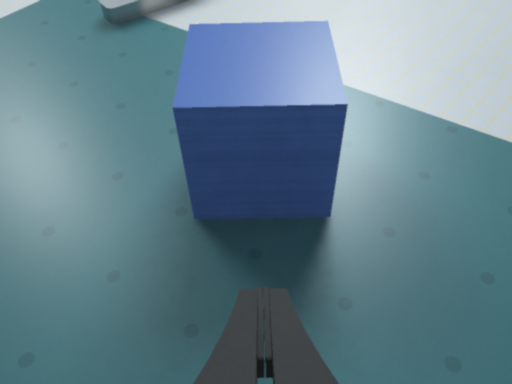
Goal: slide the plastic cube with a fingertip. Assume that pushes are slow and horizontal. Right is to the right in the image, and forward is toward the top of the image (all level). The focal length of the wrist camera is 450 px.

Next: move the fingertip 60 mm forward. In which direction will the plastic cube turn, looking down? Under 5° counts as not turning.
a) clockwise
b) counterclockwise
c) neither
c

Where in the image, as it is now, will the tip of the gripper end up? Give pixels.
(260, 147)

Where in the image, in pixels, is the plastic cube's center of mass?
(260, 120)

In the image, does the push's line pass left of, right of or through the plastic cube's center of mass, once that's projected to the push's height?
Through it
